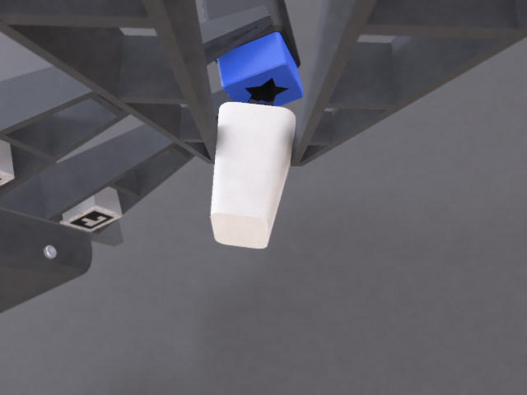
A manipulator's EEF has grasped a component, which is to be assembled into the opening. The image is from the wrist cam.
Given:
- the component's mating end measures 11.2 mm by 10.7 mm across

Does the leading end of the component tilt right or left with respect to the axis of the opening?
Right
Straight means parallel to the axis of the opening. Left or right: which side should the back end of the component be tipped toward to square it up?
Right
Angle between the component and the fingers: 73°
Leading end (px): [262, 110]
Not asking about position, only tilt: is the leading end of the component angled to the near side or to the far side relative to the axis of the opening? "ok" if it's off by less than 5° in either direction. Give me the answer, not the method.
Far side
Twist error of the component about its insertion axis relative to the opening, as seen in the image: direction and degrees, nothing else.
clockwise 21°
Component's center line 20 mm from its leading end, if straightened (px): [275, 171]
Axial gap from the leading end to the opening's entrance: 5.7 mm
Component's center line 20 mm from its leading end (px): [251, 166]
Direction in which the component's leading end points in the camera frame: [0.14, -0.86, 0.50]
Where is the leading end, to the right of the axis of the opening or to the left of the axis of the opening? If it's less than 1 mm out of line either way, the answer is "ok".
Left
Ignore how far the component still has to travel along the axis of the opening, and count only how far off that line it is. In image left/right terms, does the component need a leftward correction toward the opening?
No
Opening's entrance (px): [265, 92]
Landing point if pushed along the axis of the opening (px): [258, 93]
